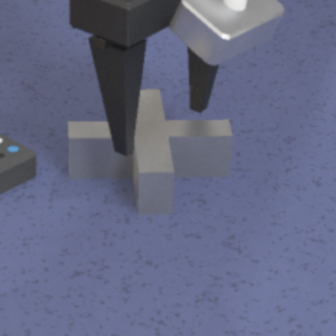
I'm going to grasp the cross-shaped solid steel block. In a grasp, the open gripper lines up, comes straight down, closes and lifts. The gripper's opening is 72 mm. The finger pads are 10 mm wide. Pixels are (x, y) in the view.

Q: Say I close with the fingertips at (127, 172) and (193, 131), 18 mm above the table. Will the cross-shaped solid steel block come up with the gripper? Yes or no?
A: Yes
